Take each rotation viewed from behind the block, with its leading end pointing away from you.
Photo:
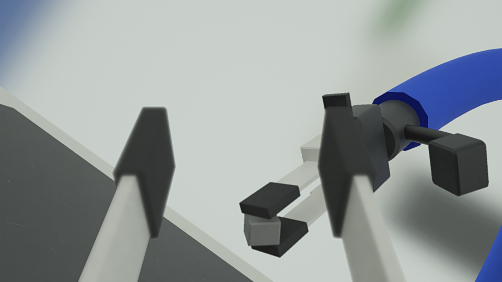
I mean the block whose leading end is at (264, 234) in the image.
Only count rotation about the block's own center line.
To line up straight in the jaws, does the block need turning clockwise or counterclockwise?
clockwise
